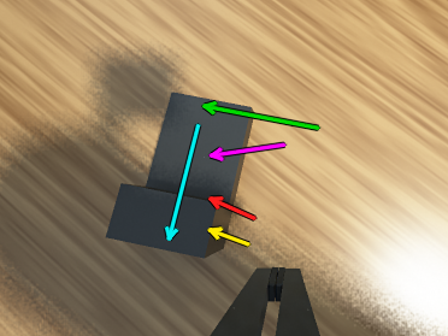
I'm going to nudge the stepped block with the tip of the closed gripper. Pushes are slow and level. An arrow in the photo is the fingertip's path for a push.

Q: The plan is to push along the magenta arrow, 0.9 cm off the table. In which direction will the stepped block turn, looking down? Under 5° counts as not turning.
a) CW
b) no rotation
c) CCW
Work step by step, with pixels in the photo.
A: The push goes from [283, 144] to [211, 155].
In the photo, it goes mostly left.
The center of mass is at [188, 187].
The push's line passes above the center of mass.
Pushing left, above the center of mass, turns it counterclockwise.
Answer: c
